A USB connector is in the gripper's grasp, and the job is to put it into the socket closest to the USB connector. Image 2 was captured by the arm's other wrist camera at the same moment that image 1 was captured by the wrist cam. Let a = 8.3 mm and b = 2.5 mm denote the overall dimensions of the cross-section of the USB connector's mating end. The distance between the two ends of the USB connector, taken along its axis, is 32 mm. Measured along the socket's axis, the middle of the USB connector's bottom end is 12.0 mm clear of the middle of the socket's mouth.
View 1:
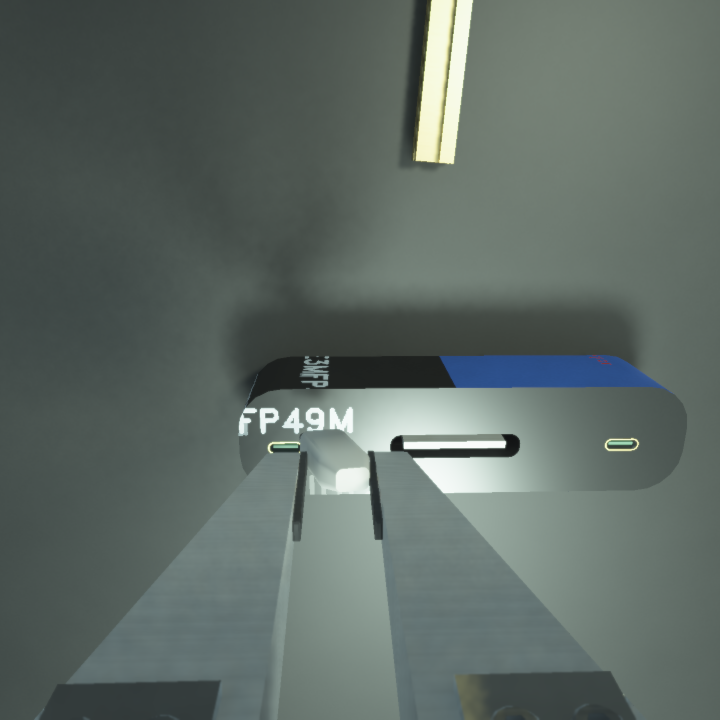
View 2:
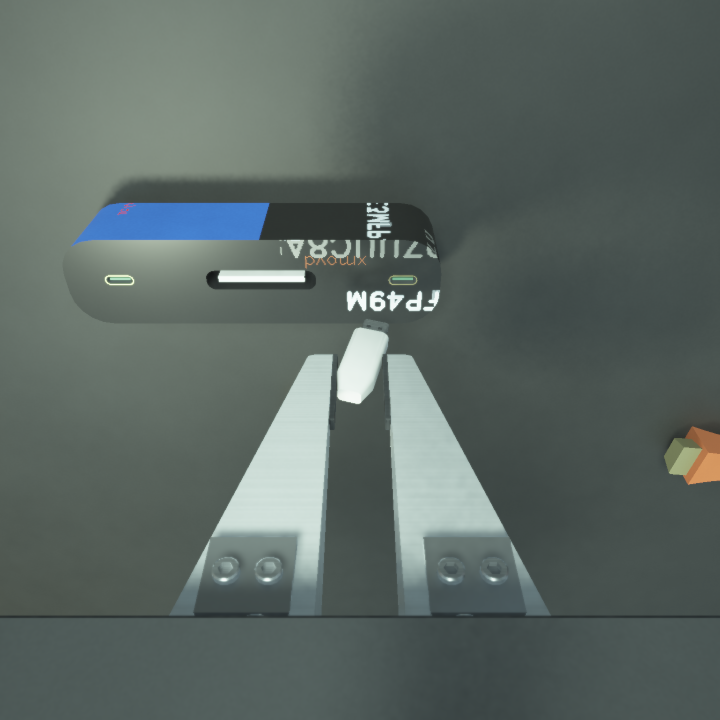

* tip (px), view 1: [315, 436]
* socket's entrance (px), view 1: [285, 448]
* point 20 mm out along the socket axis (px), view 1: [278, 484]
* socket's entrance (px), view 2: [402, 280]
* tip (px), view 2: [376, 323]
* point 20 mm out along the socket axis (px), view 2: [406, 313]
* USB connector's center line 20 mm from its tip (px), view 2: [360, 367]
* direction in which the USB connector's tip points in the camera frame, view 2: [0.26, -0.69, 0.68]
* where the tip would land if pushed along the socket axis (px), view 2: [376, 303]
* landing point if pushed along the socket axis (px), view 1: [316, 417]
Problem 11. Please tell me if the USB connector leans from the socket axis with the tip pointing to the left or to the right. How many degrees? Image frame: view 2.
16° right
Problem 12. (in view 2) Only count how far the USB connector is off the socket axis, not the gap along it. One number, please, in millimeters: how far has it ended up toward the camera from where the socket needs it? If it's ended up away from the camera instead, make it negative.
-8.0 mm
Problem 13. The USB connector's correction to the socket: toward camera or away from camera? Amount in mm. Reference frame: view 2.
Toward camera, 8.0 mm.
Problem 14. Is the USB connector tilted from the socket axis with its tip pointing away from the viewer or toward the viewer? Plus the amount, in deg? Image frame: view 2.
7° toward
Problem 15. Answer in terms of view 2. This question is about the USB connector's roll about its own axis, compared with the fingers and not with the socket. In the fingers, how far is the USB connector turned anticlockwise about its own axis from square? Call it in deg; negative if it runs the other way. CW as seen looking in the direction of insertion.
-1
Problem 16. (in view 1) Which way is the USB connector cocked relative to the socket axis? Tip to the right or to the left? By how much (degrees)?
14° left
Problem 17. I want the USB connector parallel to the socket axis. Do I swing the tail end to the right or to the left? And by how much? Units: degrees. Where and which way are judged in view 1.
14° left
